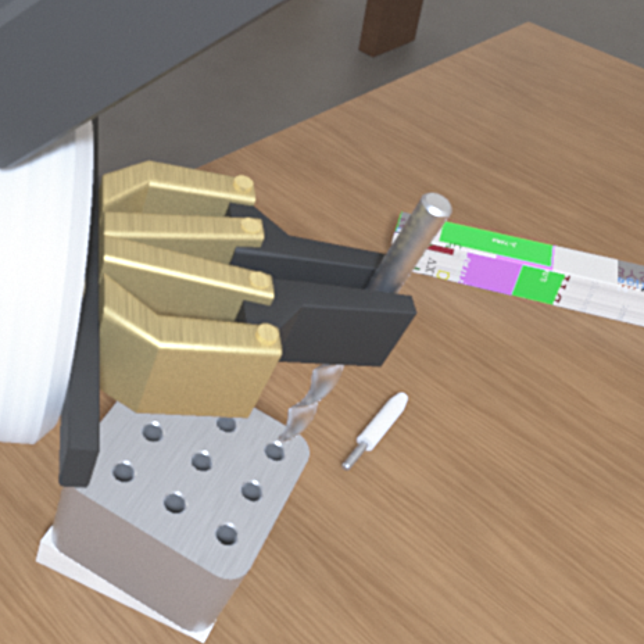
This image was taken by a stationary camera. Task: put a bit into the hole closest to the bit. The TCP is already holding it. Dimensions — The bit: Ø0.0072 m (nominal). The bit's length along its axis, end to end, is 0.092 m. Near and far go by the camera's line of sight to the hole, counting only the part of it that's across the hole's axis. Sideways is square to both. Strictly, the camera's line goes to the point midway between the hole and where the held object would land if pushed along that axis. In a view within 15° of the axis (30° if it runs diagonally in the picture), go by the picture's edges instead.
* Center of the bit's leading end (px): (286, 436)
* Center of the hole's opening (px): (227, 534)
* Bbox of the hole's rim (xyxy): [216, 524, 238, 544]
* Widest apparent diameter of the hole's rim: 23 px
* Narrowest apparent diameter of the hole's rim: 19 px
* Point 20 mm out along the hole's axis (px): (243, 505)
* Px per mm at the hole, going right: 2.9
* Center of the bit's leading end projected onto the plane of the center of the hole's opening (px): (229, 534)

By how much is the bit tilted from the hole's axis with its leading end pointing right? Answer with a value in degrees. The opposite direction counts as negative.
-2

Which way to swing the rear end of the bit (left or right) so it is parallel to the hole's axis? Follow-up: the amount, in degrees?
Left, 2°

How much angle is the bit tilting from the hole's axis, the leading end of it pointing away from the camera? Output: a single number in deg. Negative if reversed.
-1
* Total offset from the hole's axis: 0.8 mm
